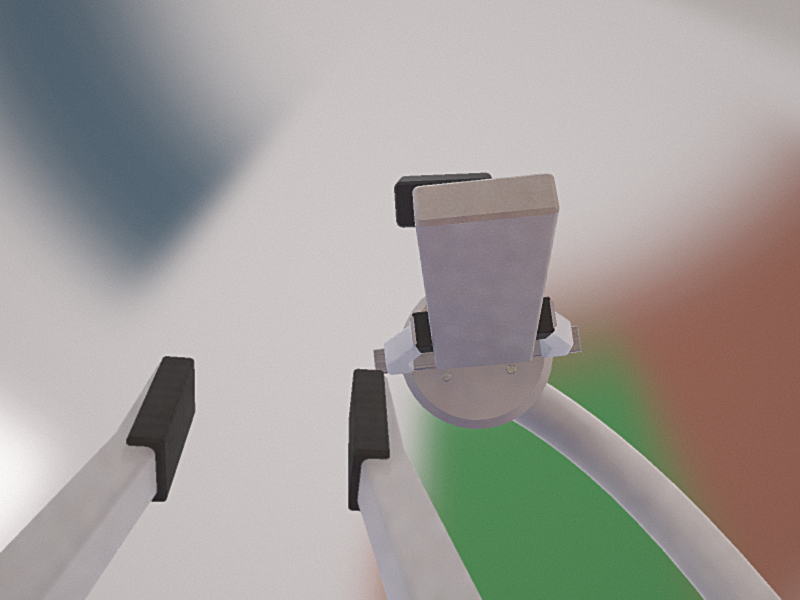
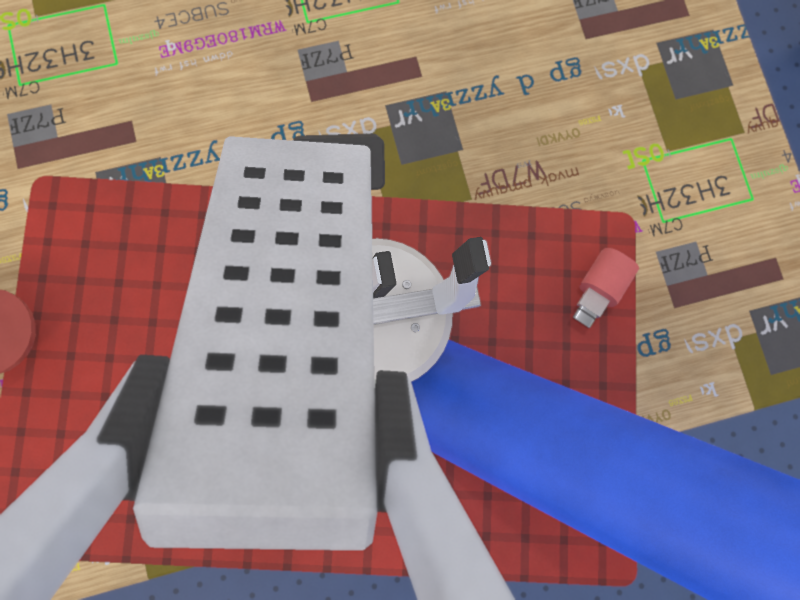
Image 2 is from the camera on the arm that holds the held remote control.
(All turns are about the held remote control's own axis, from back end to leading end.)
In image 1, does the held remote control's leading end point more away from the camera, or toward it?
toward
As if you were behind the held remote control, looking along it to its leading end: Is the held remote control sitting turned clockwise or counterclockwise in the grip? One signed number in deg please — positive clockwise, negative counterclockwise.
-1.3
